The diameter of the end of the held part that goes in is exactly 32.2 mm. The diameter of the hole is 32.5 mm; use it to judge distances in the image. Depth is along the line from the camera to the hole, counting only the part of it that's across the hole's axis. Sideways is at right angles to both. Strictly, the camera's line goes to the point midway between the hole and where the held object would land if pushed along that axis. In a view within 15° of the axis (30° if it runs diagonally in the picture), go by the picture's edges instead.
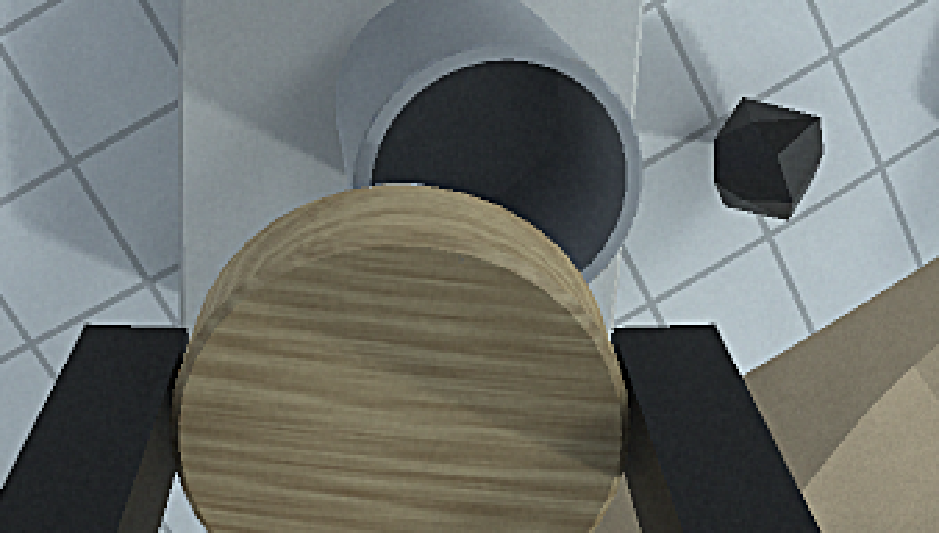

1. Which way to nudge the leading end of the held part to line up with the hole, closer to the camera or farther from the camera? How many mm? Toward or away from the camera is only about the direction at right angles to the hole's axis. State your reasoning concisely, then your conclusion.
Leading end at (400, 282), hole at (501, 186)
Gap along the axis ≈ 1.5 mm
Pushed straight in, it lands at (398, 277)
Its miss has a component of 48.3 px farther from the camera
Scale that way ≈ 7.36 px/mm
Offset = 48.3 / 7.36 = 6.6 mm
=> Closer, 6.6 mm
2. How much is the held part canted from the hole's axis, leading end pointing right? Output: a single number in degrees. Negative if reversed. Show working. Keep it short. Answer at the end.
Leading end at (400, 282)
30 mm back along its center line: (400, 397)
If it were straight, that would be at (428, 393)
The difference has a component of 28.3 px left
At about 9.62 px/mm, that's 28.3 / 9.62 = 2.9 mm
Its back end leans asin(2.9 / 30) = 6° that way, so its leading end points right
=> 6
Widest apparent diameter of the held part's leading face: 212 px
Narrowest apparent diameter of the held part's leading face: 192 px
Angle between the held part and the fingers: 0 degrees
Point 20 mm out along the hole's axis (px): (532, 244)
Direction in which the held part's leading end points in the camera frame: [0.00, -0.21, 0.98]
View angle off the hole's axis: 21 degrees
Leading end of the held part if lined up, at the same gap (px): (503, 190)
